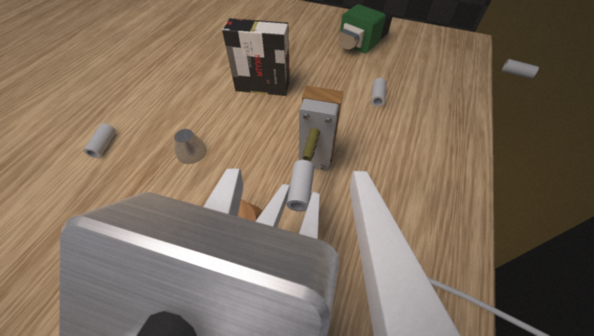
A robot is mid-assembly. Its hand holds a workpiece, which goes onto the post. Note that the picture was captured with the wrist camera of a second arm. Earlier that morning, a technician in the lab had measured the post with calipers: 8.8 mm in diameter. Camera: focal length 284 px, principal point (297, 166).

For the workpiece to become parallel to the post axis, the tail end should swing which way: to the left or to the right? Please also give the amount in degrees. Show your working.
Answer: Leading end at (304, 166)
30 mm back along its center line: (298, 203)
If it were straight, that would be at (293, 202)
The difference has a component of 4.8 px to the right
At about 1.57 px/mm, that's 4.8 / 1.57 = 3.1 mm
Its tail end leans asin(3.1 / 30) = 6° that way, so its leading end points to the left
Answer: 6 degrees left
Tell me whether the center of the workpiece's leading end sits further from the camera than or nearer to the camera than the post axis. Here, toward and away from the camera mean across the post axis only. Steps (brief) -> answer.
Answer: Leading end at (304, 166), post at (306, 158)
Gap along the axis ≈ 8.9 mm
Pushed straight on, it lands at (307, 156)
Its miss has a component of 2.3 px nearer to the camera
Scale that way ≈ 0.84 px/mm
Offset = 2.3 / 0.84 = 2.7 mm
Answer: Nearer
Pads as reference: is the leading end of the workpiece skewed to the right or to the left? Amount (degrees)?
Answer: 9 degrees left
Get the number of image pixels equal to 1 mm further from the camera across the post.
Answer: 0.8
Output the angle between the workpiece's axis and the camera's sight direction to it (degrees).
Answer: 53
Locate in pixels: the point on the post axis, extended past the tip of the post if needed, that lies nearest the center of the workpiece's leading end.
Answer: (304, 168)
